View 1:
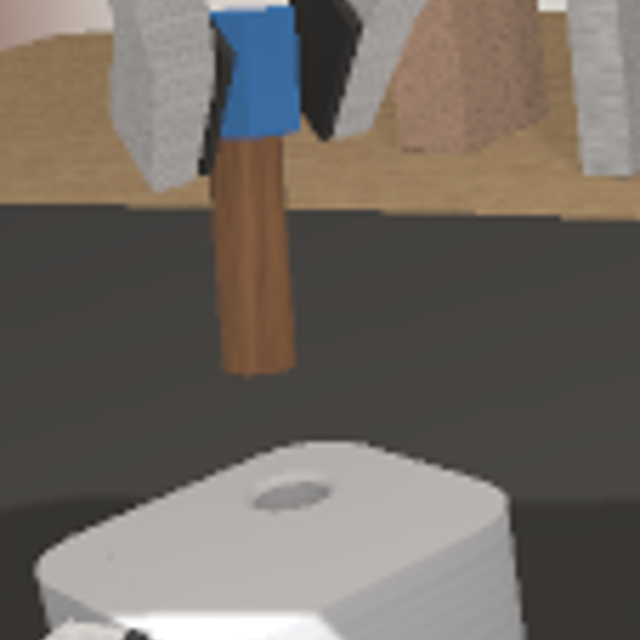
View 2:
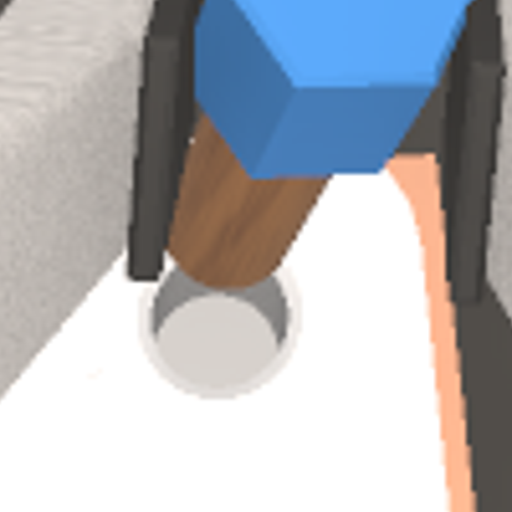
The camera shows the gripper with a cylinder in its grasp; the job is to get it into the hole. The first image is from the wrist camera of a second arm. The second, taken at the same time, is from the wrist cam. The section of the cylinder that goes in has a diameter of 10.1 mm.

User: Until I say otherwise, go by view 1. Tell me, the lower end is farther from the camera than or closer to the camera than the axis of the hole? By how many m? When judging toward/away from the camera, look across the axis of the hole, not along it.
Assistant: 0.002 m farther
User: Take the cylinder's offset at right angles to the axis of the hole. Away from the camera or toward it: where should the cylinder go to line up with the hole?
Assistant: Toward it
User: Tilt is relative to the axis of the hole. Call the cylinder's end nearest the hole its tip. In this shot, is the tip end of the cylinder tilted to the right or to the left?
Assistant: It's tilted to the left.
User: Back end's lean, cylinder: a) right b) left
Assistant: a
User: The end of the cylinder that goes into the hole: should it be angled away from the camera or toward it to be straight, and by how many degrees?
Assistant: Away from the camera, 6°
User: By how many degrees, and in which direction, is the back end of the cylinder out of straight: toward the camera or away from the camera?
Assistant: 6°, away from the camera
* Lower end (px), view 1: [260, 367]
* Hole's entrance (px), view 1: [290, 491]
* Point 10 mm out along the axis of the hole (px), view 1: [279, 424]
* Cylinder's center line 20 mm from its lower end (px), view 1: [249, 222]
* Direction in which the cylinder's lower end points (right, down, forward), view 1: [0.03, 0.97, 0.24]
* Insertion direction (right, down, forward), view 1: [0.09, 0.93, 0.36]
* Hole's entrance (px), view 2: [220, 314]
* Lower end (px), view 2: [227, 223]
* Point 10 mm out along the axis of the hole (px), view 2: [223, 285]
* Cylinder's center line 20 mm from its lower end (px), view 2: [273, 132]
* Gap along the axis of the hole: 0.018 m
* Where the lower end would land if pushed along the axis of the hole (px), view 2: [221, 281]
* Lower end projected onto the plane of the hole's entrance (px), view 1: [280, 486]
